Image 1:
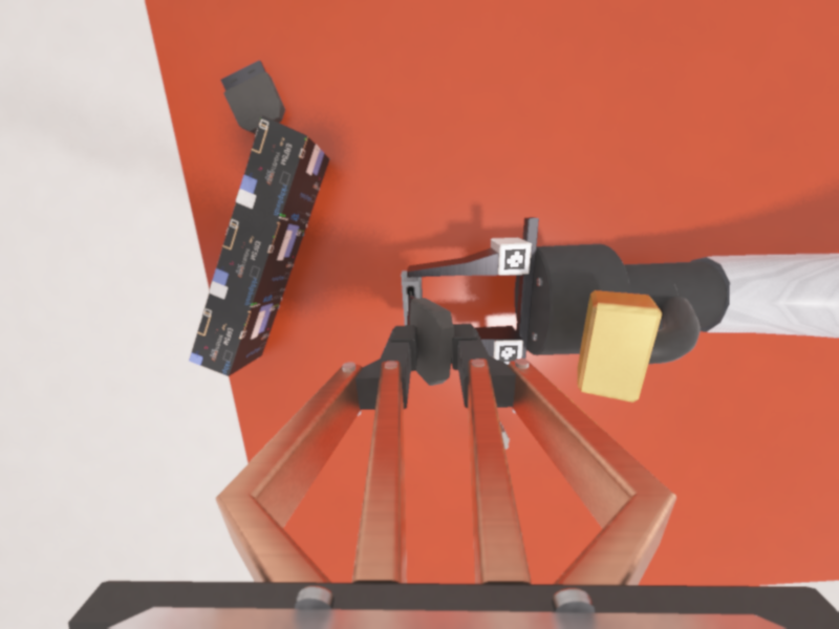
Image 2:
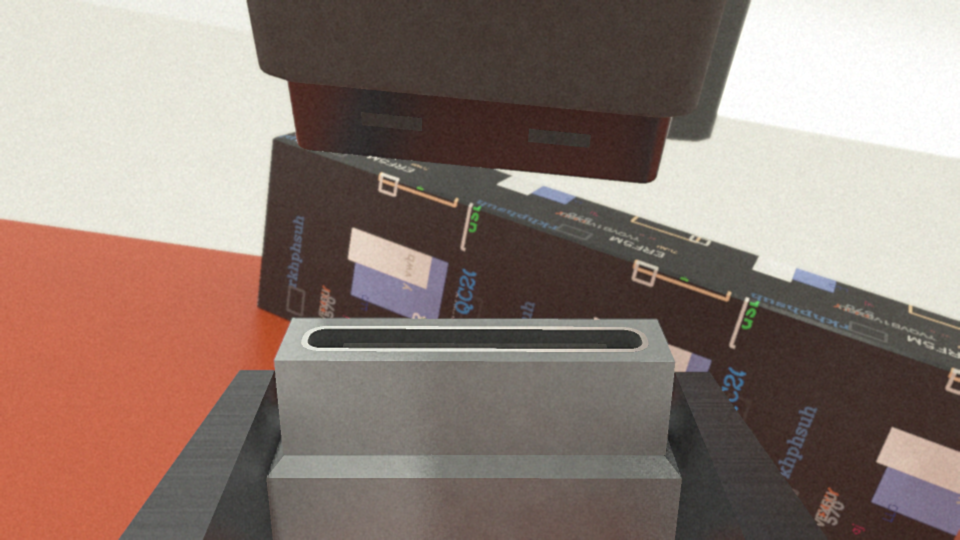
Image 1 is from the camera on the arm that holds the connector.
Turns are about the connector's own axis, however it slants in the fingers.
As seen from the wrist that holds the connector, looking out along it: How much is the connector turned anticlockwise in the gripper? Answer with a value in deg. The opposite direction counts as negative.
-6

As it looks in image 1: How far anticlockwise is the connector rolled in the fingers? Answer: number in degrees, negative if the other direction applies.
-6

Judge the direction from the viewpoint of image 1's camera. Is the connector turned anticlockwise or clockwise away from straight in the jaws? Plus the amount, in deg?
clockwise, 6°

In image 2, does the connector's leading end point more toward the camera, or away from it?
away

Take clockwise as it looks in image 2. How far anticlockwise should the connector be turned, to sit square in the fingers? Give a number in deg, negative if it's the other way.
+6
